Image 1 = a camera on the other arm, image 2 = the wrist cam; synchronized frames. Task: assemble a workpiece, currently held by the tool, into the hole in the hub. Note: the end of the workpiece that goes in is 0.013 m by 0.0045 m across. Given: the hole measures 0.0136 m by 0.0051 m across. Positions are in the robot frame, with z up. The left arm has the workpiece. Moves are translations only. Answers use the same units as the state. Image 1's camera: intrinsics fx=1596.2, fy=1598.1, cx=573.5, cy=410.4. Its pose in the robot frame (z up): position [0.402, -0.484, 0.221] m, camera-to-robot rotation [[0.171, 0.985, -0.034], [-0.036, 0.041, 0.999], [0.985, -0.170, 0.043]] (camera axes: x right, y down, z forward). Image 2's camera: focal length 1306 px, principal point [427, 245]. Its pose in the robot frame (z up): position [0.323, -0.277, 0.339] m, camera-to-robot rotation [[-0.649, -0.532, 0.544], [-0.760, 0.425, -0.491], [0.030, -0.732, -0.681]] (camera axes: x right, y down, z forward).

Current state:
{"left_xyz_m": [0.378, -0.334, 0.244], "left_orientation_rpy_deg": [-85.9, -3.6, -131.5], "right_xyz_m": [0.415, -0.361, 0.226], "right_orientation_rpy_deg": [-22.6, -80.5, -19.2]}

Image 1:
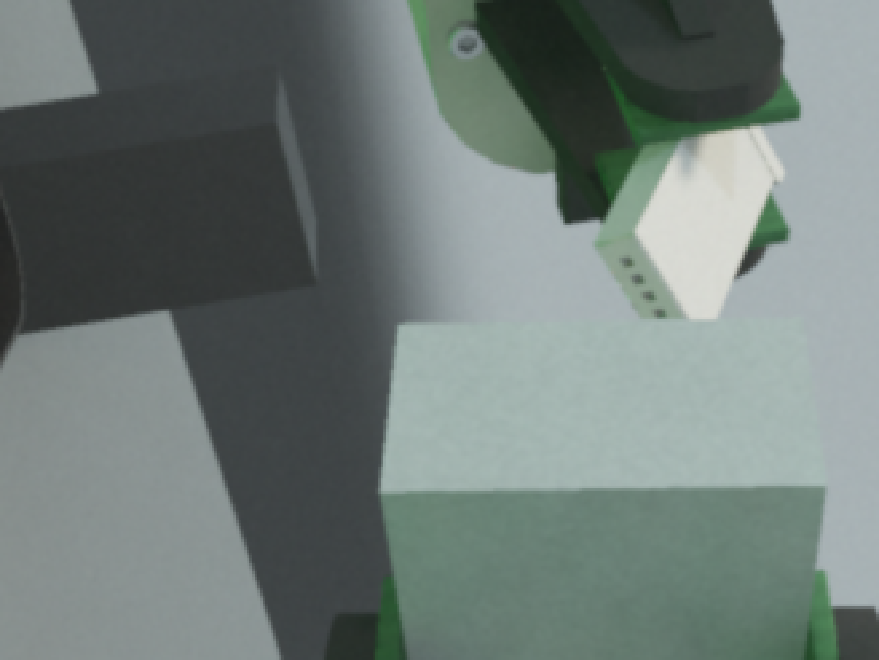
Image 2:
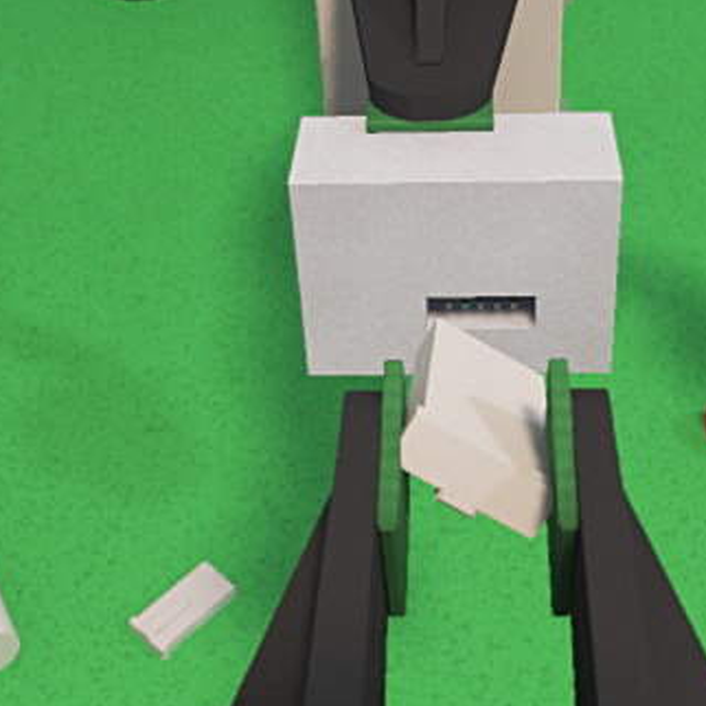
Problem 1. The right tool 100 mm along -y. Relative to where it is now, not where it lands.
[0.000, -0.100, 0.000]

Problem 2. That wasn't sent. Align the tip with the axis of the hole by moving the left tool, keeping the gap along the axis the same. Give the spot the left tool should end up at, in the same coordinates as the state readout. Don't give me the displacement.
[0.376, -0.334, 0.235]
